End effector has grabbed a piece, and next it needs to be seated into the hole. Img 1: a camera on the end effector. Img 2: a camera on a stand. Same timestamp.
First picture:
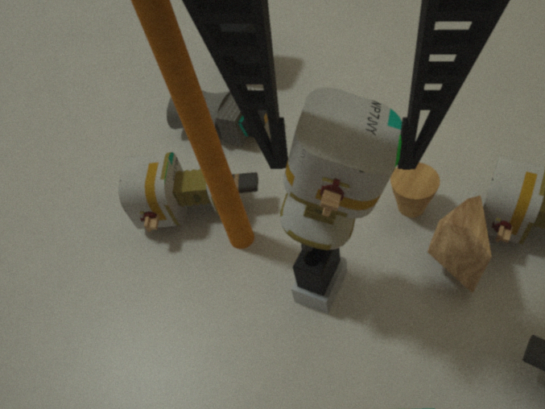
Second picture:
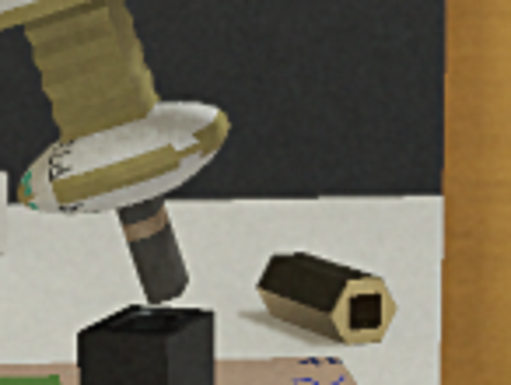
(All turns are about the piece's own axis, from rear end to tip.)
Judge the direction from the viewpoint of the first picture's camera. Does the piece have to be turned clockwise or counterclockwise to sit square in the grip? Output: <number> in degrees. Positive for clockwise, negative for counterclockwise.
-9.5
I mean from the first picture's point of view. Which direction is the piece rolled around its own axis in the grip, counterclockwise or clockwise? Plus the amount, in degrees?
Clockwise, 9.5 degrees
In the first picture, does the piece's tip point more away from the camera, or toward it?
Away
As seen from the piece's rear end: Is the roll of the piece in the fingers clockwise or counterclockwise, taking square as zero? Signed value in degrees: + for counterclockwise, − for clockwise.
-9.5
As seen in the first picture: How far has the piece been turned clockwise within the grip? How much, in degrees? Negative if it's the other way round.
9.5
